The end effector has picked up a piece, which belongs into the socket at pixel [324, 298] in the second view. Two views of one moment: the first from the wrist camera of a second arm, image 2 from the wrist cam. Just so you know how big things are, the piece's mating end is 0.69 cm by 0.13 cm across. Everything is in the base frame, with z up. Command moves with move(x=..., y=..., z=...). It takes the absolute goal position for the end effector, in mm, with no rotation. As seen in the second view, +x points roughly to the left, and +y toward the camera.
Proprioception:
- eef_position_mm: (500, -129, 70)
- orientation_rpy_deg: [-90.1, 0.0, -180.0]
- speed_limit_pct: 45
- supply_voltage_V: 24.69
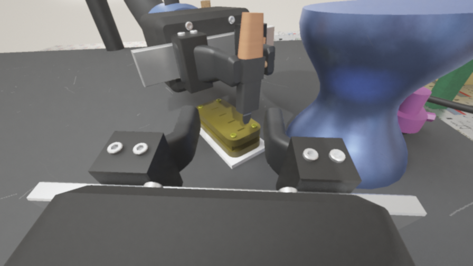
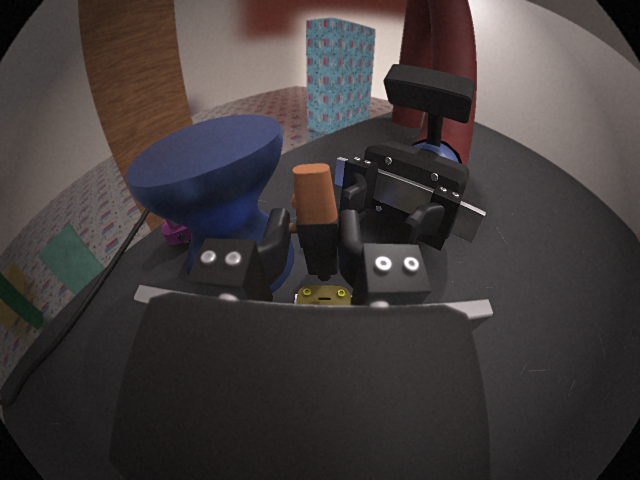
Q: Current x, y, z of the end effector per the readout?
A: (500, -129, 70)
